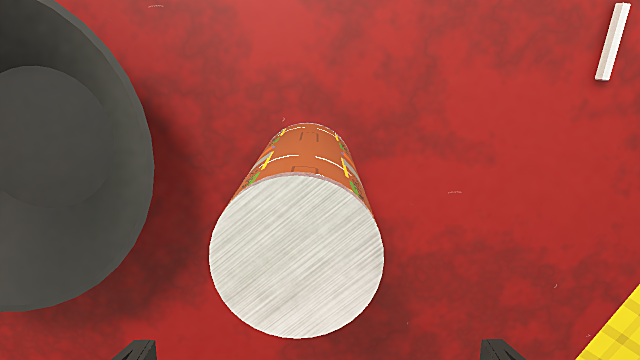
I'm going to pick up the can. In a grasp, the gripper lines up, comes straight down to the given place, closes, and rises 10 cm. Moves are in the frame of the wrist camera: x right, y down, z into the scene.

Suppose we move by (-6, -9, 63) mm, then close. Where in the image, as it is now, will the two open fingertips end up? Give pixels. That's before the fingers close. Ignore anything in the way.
(197, 272) and (409, 272)

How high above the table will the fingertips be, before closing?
93 mm

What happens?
It slips out as the fingers close.
